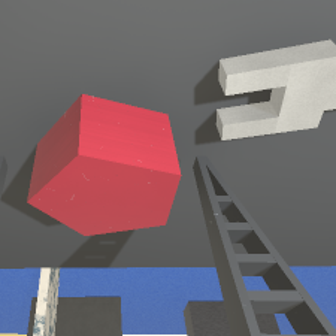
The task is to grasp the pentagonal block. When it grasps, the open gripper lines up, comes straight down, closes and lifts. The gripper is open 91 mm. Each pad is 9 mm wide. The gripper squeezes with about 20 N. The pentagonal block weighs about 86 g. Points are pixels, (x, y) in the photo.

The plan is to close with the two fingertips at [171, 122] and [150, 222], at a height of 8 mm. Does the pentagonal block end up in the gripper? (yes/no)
no
